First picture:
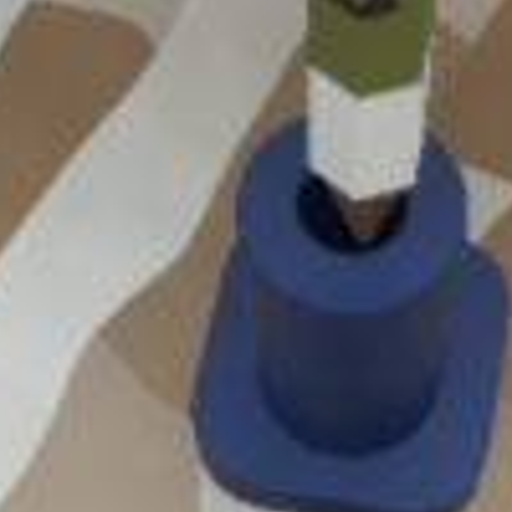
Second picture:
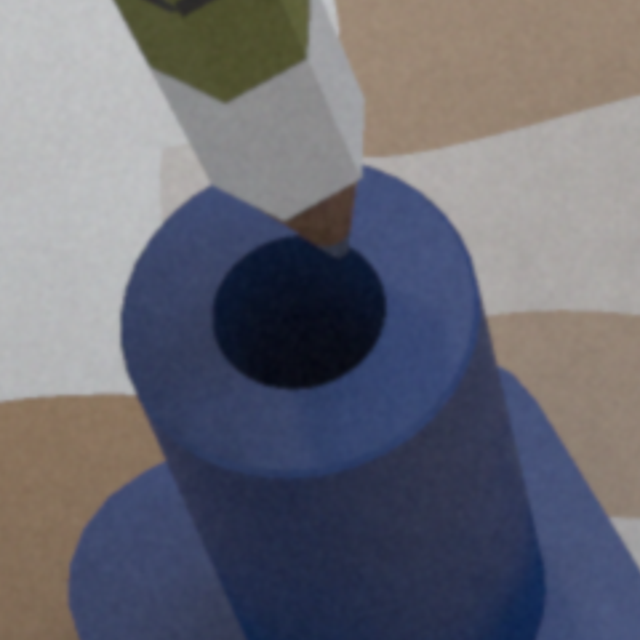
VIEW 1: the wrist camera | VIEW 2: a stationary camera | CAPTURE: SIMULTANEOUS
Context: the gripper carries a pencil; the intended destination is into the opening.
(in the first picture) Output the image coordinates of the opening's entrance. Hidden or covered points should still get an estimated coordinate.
[352, 204]
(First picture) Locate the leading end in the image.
[363, 237]
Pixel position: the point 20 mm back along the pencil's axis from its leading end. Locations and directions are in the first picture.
[368, 121]
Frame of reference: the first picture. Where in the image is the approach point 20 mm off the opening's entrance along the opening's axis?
[354, 100]
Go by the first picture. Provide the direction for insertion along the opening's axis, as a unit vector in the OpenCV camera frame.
[-0.07, 0.62, 0.79]
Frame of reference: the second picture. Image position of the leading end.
[339, 249]
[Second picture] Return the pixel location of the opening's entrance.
[299, 311]
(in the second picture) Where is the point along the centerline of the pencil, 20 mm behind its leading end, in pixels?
[271, 106]
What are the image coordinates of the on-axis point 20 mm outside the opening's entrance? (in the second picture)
[247, 158]
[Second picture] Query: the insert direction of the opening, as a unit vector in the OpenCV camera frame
[0.01, 0.39, 0.92]
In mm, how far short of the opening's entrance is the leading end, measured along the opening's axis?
1.4 mm
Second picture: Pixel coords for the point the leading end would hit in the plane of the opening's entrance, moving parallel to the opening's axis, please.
[342, 260]
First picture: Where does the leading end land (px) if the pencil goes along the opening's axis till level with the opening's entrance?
[363, 244]
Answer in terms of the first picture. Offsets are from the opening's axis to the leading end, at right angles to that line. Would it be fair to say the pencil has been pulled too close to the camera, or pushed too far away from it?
pulled
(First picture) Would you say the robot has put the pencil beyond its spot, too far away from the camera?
No
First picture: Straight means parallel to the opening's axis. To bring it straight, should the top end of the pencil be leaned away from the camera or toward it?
Lean it 5 degrees toward the camera.
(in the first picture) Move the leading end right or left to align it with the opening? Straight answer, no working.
Left
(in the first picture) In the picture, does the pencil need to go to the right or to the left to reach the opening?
It needs to go to the left.
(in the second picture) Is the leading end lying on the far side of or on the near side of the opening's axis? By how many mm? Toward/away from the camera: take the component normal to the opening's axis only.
2.8 mm to the far side
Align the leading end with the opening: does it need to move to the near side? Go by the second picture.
Yes
